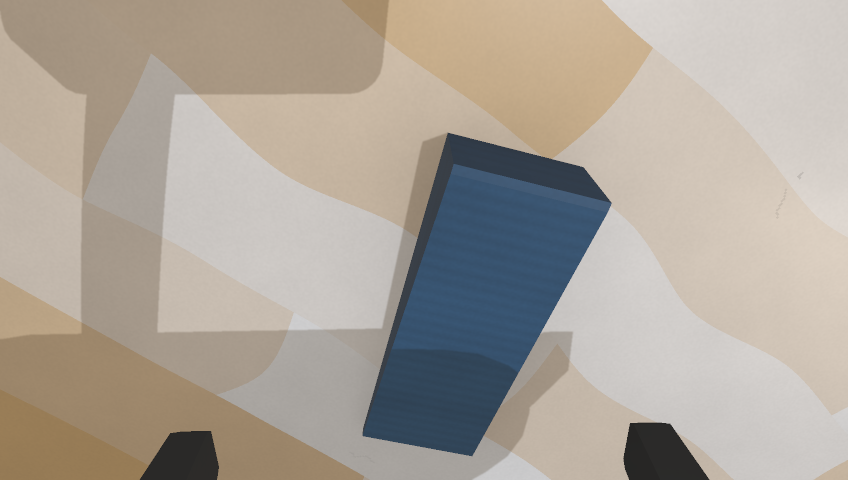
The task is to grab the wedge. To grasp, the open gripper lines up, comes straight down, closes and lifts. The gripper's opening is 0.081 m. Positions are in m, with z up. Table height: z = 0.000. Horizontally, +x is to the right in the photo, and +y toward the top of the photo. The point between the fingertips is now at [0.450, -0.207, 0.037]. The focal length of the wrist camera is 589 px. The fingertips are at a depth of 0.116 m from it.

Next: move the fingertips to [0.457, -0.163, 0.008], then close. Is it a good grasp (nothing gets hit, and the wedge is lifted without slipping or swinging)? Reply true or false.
true

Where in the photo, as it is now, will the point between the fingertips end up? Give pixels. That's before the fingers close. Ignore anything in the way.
[453, 181]

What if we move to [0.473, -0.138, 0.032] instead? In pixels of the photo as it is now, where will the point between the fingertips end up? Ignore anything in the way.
[565, 80]

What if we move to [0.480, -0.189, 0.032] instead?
[575, 352]
